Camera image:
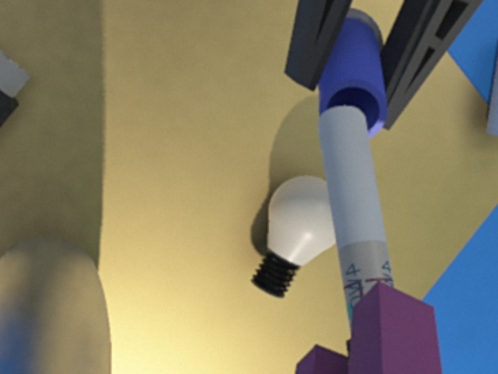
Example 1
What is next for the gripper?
Swing the held tube's tail end 5° left and 29° toward the camera, pivoting on its tip. Shift the held tube 0.28 cm right and 0.10 cm away from the camera. Then push it straight in.
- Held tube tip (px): (340, 117)
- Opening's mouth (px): (353, 111)
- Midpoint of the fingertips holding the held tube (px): (360, 337)
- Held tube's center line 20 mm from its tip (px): (355, 207)
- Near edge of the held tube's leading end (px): (340, 106)
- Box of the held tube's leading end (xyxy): [319, 106, 362, 128]
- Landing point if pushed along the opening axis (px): (340, 108)
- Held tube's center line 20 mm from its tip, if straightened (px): (344, 177)
